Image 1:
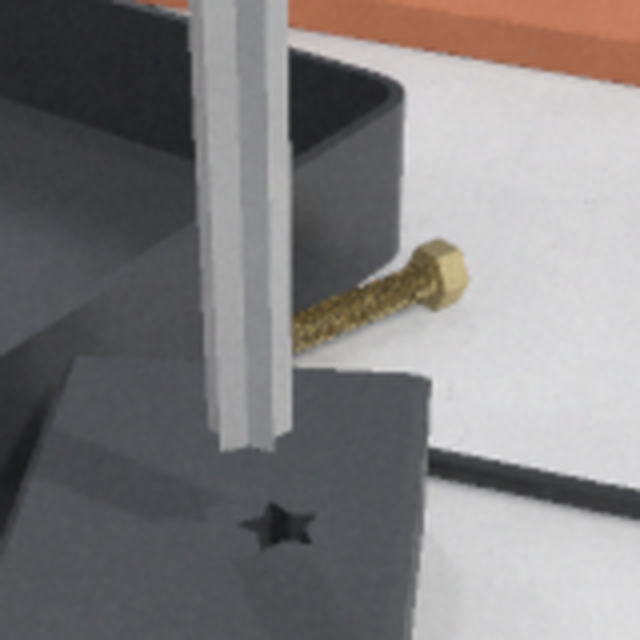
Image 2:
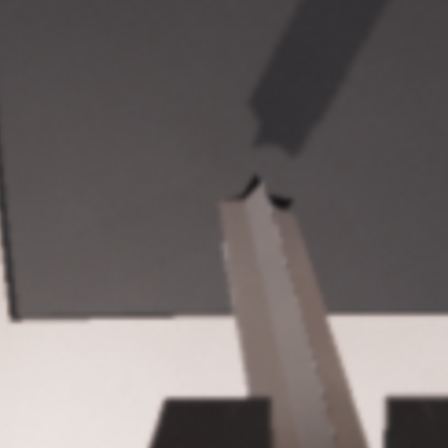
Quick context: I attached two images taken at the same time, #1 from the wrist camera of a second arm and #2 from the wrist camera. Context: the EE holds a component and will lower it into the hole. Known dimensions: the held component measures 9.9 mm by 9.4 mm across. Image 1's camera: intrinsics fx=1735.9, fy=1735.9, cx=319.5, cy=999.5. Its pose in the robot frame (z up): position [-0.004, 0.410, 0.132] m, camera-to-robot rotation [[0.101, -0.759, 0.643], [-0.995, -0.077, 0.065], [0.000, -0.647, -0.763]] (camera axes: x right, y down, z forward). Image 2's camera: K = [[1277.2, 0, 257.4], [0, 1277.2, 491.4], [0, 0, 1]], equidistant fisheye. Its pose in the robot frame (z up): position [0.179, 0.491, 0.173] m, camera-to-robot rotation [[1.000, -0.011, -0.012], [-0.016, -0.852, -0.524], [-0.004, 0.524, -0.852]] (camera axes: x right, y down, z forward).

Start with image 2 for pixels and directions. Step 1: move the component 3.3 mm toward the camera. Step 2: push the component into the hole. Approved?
Not yet. That move goes the wrong way. Swing the component's back end 5° left, pivoting on its tip. Twist it 14° counterclockwise, as seen from its back end. Shift the component 3.3 mm away from the camera. Then slide it straight in.
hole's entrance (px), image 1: (279, 526)
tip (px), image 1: (249, 436)
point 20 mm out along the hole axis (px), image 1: (276, 376)
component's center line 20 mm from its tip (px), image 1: (244, 264)
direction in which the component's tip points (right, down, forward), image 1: [0.00, 0.71, 0.71]
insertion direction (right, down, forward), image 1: [0.00, 0.65, 0.76]
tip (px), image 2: (253, 219)
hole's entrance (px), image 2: (256, 212)
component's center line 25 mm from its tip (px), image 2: (270, 293)
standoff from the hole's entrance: 12.3 mm
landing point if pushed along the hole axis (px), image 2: (253, 189)
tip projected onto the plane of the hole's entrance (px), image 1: (252, 526)
